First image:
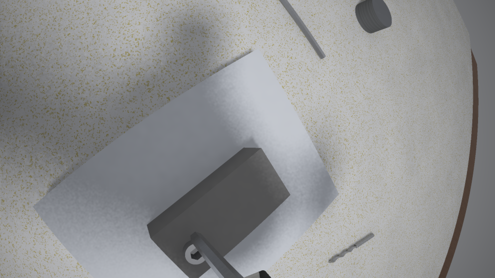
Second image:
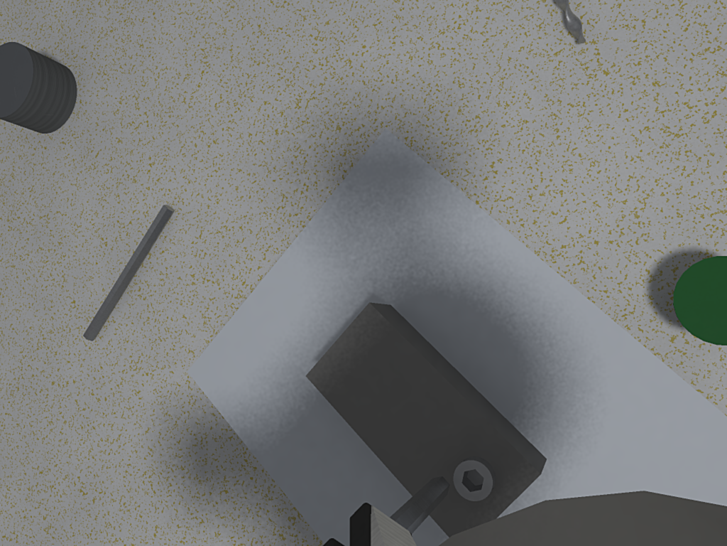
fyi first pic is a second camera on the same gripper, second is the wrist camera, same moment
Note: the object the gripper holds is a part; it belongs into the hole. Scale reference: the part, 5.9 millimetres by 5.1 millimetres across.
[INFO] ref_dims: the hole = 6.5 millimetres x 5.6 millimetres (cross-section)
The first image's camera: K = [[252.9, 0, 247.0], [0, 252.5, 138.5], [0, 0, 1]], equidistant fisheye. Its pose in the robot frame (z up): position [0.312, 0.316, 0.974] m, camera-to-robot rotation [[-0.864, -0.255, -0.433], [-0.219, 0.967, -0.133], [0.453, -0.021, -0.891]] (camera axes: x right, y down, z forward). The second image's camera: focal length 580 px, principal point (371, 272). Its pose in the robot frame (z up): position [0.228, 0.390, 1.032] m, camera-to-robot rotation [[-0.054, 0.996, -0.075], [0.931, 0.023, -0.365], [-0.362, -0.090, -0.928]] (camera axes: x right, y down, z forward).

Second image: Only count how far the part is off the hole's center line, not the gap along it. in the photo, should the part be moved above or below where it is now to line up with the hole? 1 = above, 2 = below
1
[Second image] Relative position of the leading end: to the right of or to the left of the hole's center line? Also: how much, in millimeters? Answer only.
left, 9 mm
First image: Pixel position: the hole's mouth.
(196, 254)
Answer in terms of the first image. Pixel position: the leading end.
(195, 237)
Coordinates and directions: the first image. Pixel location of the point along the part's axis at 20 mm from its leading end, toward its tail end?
(210, 254)
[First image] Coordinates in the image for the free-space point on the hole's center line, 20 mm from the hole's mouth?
(210, 273)
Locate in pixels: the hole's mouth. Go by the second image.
(472, 480)
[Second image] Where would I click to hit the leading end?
(440, 486)
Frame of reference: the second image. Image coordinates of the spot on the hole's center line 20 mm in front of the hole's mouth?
(456, 500)
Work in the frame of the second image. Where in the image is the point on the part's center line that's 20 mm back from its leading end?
(420, 506)
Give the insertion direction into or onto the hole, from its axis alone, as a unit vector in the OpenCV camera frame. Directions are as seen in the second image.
[0.36, 0.09, 0.93]
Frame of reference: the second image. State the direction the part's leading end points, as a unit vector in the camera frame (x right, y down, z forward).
[0.36, 0.09, 0.93]
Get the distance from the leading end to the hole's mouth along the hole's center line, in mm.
1 mm
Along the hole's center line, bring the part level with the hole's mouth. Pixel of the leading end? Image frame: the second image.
(441, 484)
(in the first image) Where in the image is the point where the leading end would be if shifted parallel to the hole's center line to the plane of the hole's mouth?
(195, 236)
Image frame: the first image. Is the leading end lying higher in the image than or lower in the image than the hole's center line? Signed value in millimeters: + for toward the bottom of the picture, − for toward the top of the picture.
-9
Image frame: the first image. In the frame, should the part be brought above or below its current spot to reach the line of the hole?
Below
